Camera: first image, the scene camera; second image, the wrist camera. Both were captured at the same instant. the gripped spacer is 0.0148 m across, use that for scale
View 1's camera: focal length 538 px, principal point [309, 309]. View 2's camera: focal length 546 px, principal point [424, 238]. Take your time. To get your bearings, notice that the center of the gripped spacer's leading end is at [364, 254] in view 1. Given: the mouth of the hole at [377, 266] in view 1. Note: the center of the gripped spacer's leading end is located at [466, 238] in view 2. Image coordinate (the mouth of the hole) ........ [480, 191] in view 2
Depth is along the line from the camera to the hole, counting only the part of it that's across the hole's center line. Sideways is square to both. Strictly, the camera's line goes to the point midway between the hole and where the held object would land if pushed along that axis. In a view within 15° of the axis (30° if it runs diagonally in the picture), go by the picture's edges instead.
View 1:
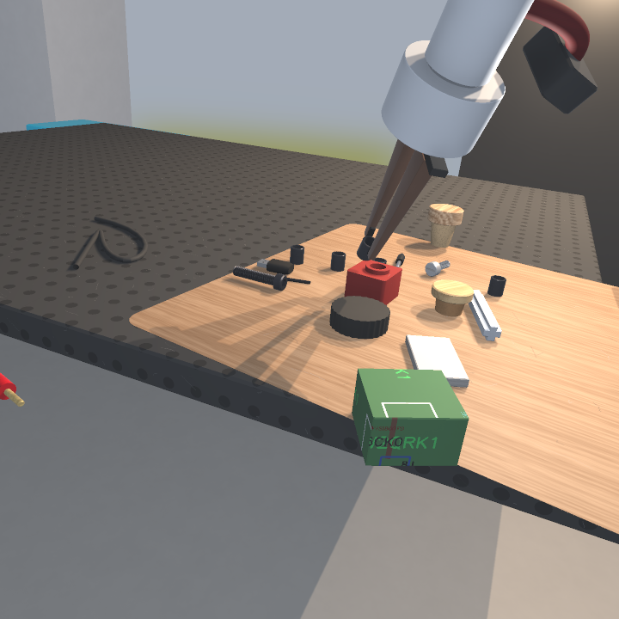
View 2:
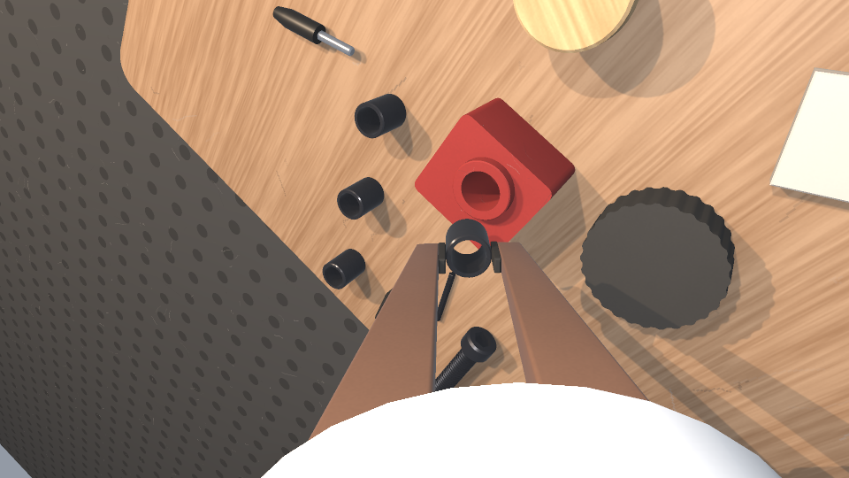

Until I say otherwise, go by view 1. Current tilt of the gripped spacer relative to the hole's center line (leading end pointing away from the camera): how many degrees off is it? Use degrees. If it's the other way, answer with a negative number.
26

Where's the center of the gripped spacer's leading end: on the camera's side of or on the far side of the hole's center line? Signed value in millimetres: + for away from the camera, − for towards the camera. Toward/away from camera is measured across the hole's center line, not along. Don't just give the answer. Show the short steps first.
View 1: leading end at [364, 254], hole at [377, 266]
View 2: leading end at [466, 238], hole at [480, 191]
Let g be the gap along the axis, d the offset away from view 1's camera, and s the offset to the right in view 1
s ≈ -13.5 mm
In view 1 it looks 8.8 mm out along the axis: 0.94 g + 0.34 d = 8.8
In view 2 it looks 9.9 mm across the axis (down is positive): -0.85 d - 0.52 s = 9.9
Solving: g = 10.6 mm, d = -3.4 mm
So: -3.4

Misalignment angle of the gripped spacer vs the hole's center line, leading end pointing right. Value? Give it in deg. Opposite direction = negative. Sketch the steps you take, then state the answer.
Leading end at [364, 254]
10 mm back along its center line: [368, 247]
If it were straight, that would be at [365, 244]
The difference has a component of 2.7 px right
At about 1.13 px/mm, that's 2.7 / 1.13 = 2.4 mm
Its rear end leans asin(2.4 / 10) = 14° that way, so its leading end points left
So: -14
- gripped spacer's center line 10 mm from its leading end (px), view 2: [467, 249]
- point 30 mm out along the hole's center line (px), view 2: [439, 224]
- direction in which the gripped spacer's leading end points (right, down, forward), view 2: [0.04, -0.34, 0.94]
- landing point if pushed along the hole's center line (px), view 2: [479, 226]
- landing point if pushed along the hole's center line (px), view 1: [362, 265]
